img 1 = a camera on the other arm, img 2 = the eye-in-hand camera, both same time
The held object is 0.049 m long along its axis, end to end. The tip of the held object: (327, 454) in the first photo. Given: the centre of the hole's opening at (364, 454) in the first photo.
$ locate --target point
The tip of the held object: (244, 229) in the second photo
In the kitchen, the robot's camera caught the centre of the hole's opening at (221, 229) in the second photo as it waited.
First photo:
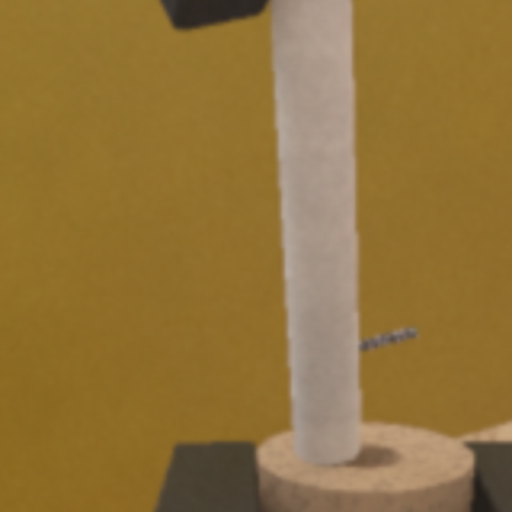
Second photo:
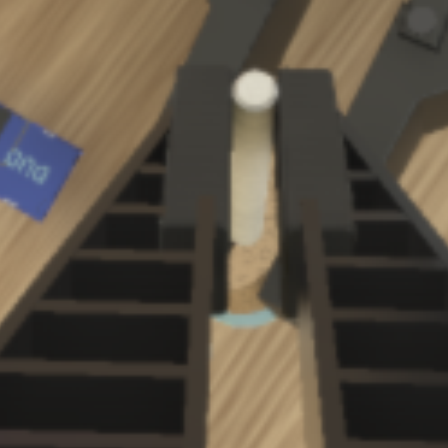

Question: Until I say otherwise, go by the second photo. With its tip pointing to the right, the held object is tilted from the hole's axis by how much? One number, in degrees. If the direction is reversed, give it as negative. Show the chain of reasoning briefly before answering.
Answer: Tip at (244, 229)
30 mm back along its center line: (250, 150)
If it were straight, that would be at (215, 184)
The difference has a component of 34.9 px to the right
At about 7.46 px/mm, that's 34.9 / 7.46 = 4.7 mm
Its back end leans asin(4.7 / 30) = 9° that way, so its tip points to the left
Answer: -9
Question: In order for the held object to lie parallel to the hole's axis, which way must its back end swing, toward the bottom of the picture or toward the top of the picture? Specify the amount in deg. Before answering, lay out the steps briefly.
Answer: Tip at (244, 229)
30 mm back along its center line: (250, 150)
If it were straight, that would be at (215, 184)
The difference has a component of 34.0 px toward the top of the picture
At about 7.41 px/mm, that's 34.0 / 7.41 = 4.6 mm
Its back end leans asin(4.6 / 30) = 9° that way, so its tip points toward the bottom of the picture
Answer: Down, 9°
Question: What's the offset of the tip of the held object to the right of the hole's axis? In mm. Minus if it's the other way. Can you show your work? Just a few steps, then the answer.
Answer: Tip at (244, 229), hole at (221, 229)
Gap along the axis ≈ 0.6 mm
Pushed straight in, it lands at (245, 230)
Its miss has a component of 23.4 px to the right
Scale that way ≈ 6.53 px/mm
Offset = 23.4 / 6.53 = 3.6 mm
Answer: 3.6
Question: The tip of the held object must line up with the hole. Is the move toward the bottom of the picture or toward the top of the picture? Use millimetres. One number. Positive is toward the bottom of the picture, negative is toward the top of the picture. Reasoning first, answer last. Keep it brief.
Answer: Tip at (244, 229), hole at (221, 229)
Gap along the axis ≈ 0.6 mm
Pushed straight in, it lands at (245, 230)
Its miss has a component of 1.2 px toward the bottom of the picture
Scale that way ≈ 6.6 px/mm
Offset = 1.2 / 6.6 = 0.2 mm
Answer: -0.2
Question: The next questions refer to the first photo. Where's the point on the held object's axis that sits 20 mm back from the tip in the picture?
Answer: (319, 222)
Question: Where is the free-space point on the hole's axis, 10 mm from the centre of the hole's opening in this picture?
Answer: (368, 337)
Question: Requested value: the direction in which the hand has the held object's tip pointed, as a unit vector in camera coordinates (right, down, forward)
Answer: [0.08, 0.80, 0.59]
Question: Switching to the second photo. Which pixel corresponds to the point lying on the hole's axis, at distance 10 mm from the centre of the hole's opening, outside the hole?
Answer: (211, 216)
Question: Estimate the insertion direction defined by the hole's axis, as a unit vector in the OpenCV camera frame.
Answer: [0.13, 0.39, 0.91]
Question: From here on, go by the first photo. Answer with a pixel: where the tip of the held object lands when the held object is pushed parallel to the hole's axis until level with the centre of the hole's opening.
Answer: (327, 460)
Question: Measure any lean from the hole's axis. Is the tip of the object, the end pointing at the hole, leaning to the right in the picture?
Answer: Yes
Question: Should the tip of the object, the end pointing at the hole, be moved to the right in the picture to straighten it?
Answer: No
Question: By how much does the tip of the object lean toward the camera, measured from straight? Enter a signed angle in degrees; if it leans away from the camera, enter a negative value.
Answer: -12°
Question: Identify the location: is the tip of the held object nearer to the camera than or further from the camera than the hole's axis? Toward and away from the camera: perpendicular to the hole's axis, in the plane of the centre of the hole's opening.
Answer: Nearer
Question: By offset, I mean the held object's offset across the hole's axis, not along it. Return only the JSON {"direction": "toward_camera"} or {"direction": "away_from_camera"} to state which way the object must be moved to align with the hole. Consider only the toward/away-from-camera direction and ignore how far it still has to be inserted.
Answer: {"direction": "away_from_camera"}
